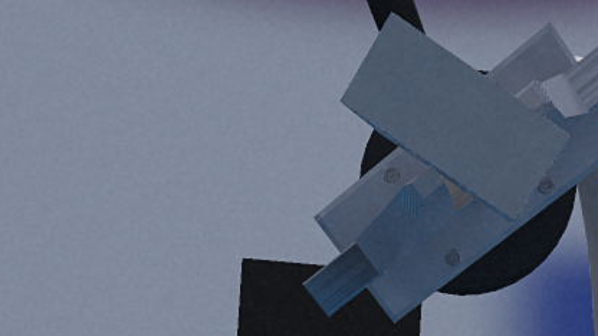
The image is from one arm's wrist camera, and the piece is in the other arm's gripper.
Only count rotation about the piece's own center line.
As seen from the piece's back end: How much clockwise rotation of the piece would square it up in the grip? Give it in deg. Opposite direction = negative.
-18.9
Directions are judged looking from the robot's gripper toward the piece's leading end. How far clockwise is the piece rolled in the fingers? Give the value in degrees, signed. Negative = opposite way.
+18.9
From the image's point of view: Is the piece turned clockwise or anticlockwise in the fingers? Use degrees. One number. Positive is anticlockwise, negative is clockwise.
+18.9
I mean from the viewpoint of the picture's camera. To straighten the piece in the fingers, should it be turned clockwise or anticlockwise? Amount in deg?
18.9 degrees clockwise
